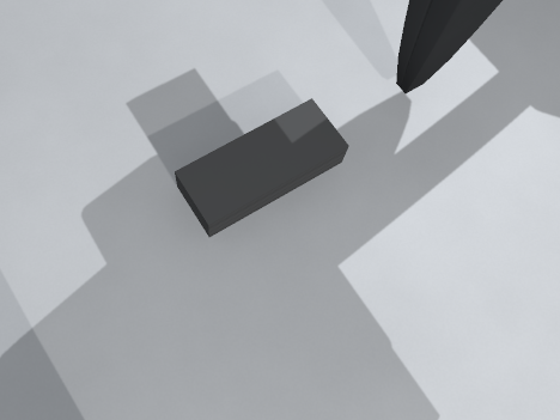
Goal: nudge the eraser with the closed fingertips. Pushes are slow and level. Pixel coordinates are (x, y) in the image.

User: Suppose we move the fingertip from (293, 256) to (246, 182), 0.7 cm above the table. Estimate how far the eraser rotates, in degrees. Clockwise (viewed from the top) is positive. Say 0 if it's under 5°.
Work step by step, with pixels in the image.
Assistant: In the image, it goes mostly up.
The center of mass is at (261, 166).
The push's line passes left of the center of mass.
Pushing up, left of the center of mass, turns it clockwise.
Answer: 14
